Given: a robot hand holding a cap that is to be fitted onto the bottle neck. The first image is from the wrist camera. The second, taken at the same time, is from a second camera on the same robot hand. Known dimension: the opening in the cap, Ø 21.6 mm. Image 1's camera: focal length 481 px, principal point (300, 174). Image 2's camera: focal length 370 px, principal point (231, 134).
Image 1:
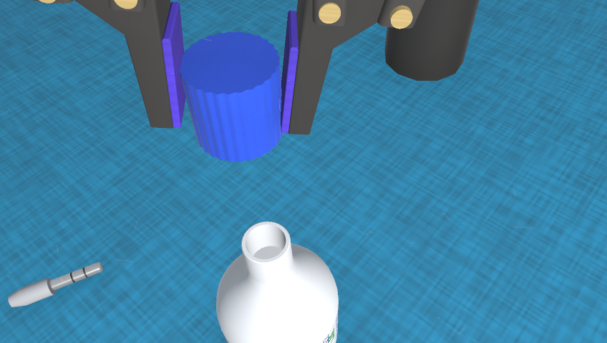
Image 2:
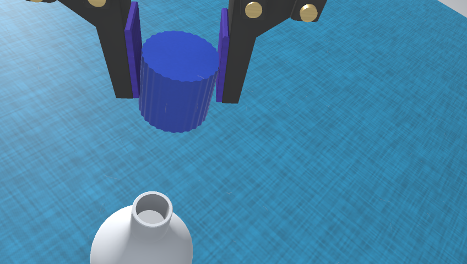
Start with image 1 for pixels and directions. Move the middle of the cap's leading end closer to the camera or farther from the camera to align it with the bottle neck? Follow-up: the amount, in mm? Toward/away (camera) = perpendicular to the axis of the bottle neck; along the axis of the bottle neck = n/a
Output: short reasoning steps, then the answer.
Image 1: lower end at (240, 129), bottle neck at (265, 241)
Image 2: lower end at (173, 106), bottle neck at (152, 208)
Let g be the gap along the axis, d the offset away from image 1's camera, and s the offset to the right in image 1
s ≈ -0.9 mm
In image 1 it looks 33.5 mm out along the axis: 0.53 g + 0.85 d = 33.5
In image 2 it looks 37.7 mm out along the axis: 0.48 g - 0.85 d - 0.24 s = 37.7
Solving: g = 70.3 mm, d = -4.4 mm
=> 4.4 mm farther

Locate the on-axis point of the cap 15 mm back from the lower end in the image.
(233, 89)

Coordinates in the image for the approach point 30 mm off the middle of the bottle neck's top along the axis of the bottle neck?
(256, 198)

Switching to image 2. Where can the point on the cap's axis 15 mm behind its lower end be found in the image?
(178, 76)

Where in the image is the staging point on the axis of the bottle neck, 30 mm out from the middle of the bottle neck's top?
(159, 176)

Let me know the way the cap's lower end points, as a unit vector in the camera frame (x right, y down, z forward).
[-0.23, 0.63, 0.74]

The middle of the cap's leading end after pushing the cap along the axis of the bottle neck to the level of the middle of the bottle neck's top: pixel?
(153, 200)

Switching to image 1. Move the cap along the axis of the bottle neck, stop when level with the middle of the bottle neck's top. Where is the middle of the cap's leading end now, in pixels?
(265, 251)

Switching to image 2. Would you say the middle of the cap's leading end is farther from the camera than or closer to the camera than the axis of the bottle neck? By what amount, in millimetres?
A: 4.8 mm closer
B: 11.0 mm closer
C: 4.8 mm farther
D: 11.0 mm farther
C
